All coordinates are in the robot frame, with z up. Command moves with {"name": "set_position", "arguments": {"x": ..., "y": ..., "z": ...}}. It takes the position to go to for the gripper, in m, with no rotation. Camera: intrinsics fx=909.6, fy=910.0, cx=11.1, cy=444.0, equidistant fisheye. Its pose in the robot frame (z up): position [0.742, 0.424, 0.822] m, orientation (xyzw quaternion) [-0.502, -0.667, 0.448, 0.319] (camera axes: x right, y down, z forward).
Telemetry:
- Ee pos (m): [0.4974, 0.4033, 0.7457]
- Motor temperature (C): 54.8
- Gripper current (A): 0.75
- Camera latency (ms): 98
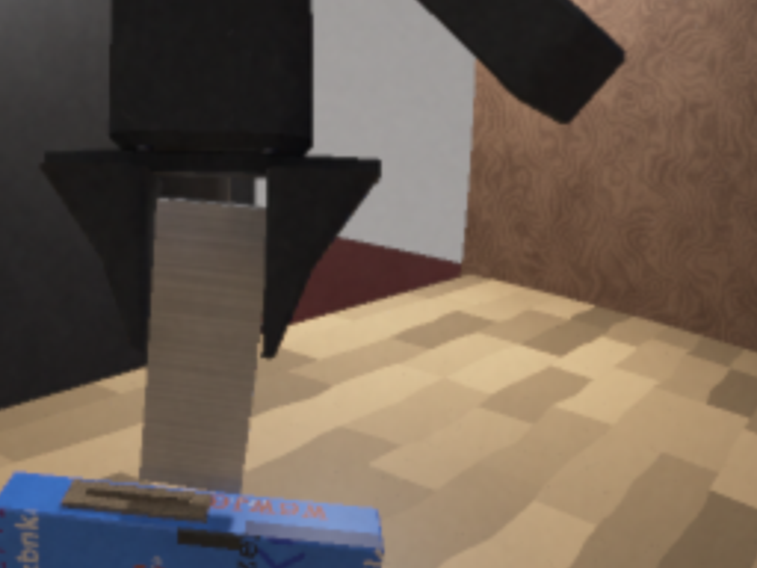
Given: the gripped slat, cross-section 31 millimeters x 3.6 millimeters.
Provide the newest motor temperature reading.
54.8 C
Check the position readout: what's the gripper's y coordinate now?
0.4033 m
